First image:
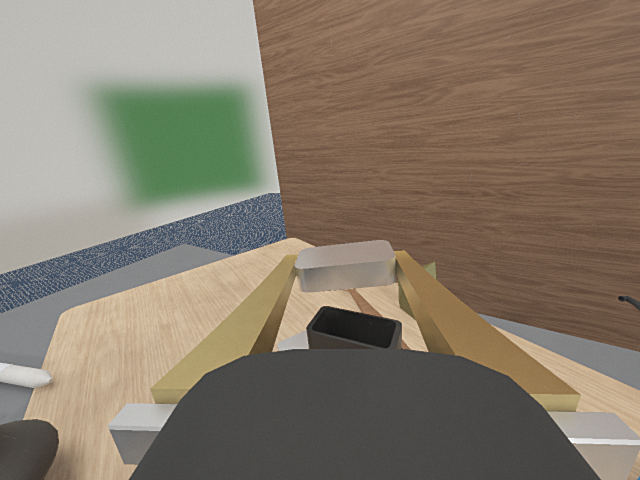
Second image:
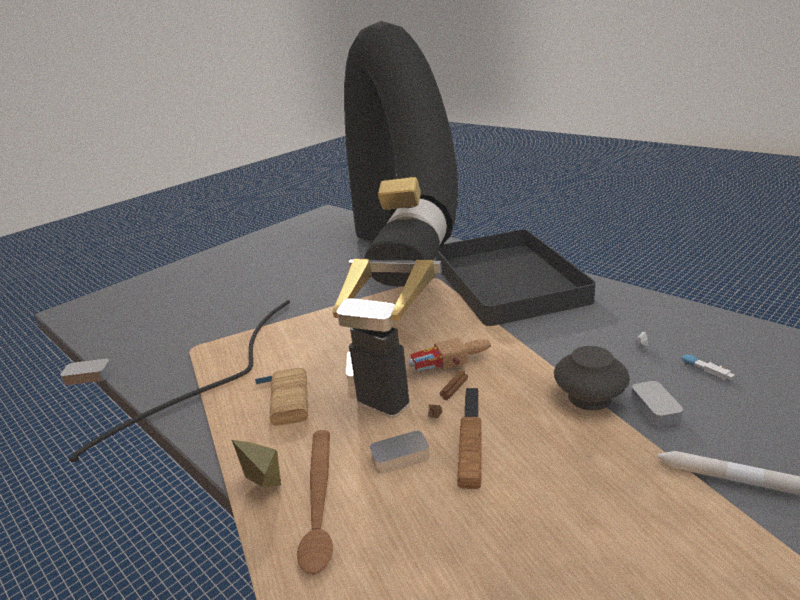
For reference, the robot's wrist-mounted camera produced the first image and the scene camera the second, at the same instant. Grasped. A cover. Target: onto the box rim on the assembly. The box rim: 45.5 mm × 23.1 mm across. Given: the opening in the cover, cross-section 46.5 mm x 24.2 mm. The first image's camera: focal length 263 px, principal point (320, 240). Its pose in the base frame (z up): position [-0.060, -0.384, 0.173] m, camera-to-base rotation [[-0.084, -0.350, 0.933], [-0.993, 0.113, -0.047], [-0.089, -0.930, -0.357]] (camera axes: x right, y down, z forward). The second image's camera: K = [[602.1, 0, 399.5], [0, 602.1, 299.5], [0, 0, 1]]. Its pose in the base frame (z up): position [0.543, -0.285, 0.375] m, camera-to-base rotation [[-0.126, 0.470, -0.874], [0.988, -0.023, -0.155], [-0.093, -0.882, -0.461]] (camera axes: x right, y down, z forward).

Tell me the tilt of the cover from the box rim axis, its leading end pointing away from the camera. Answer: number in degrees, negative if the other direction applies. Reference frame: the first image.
-1
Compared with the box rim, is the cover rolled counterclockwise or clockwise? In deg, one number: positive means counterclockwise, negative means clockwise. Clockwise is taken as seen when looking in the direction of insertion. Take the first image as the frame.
21
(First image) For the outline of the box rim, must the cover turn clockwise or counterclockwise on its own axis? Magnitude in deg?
21 degrees clockwise
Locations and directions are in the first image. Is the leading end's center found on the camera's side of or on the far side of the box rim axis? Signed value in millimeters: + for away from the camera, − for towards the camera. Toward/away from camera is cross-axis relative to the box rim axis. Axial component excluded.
18
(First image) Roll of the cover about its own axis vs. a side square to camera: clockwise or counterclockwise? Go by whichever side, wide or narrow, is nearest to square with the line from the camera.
clockwise
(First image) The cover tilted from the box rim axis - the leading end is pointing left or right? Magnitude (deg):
3 degrees right
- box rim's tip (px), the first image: (353, 325)
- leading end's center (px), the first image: (346, 276)
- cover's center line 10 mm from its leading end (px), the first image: (344, 259)
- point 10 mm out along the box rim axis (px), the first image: (352, 309)
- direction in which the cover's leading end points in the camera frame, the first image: [0.14, 0.93, 0.33]
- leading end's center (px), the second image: (367, 321)
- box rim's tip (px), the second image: (373, 329)
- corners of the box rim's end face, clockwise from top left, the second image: (348, 328), (363, 318), (399, 329), (384, 340)
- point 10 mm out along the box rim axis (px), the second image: (372, 320)
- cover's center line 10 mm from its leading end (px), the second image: (366, 312)
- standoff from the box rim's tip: 19 mm
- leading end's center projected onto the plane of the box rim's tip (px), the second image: (369, 338)
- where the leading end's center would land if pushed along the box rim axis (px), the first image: (348, 305)
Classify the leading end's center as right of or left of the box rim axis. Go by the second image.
left
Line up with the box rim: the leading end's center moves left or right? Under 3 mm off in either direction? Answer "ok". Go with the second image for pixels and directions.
right
